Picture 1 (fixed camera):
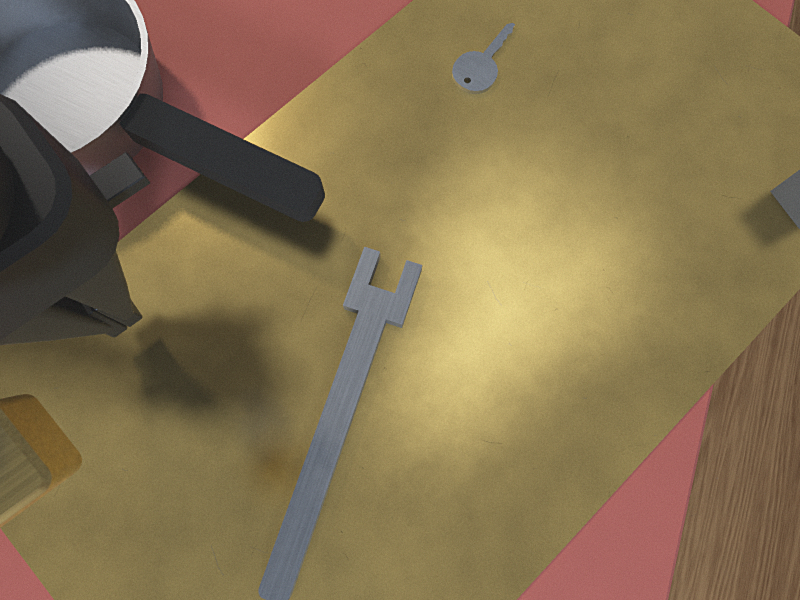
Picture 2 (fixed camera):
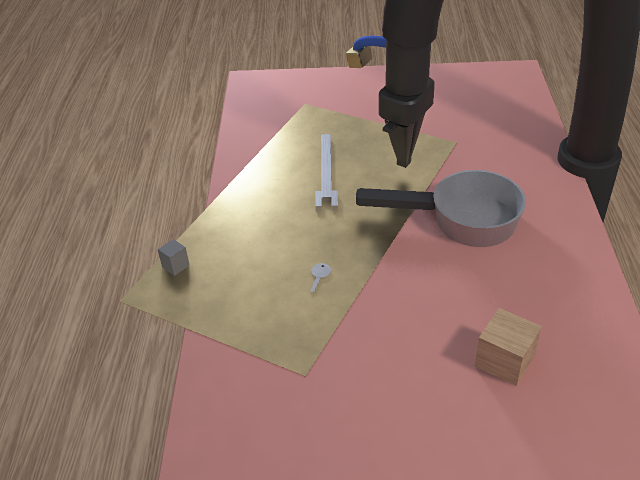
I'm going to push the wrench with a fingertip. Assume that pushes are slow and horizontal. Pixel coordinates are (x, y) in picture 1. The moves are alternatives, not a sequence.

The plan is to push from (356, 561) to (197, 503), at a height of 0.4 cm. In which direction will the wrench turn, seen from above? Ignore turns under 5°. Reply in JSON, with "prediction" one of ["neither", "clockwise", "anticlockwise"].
{"prediction": "clockwise"}

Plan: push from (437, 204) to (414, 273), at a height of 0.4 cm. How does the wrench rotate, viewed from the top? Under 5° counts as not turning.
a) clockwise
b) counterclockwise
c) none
c

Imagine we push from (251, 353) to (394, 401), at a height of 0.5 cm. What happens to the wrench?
It slides, and turns clockwise by about 25° (seen from above).

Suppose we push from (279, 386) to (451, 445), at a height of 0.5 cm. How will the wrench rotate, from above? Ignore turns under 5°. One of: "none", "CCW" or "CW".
CCW

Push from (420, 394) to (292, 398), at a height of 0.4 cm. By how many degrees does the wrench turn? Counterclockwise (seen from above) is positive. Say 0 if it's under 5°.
20

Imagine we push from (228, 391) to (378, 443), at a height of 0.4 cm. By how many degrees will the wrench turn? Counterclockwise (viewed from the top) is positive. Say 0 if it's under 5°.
28
